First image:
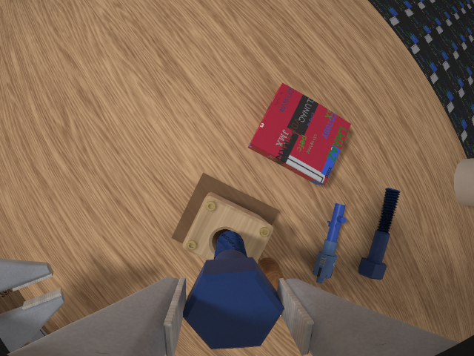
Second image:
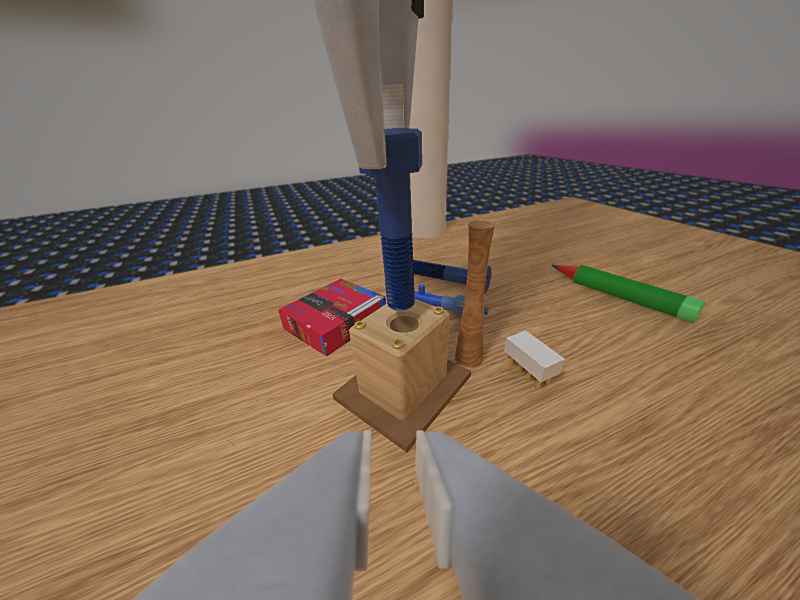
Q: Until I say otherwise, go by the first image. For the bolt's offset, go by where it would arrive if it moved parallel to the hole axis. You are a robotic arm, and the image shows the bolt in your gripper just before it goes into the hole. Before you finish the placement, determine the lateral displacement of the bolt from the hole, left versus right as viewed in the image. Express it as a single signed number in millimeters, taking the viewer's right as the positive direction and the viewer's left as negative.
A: +2.6 mm
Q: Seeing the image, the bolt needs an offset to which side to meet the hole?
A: The left
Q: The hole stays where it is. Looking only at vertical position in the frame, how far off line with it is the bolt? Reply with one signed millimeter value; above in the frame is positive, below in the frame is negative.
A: +2.0 mm
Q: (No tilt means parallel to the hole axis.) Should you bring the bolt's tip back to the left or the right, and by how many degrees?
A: The left, 3°
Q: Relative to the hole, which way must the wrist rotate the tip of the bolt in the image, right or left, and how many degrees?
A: Left, 3 degrees
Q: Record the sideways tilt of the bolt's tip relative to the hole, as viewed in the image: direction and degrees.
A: Right, 3°
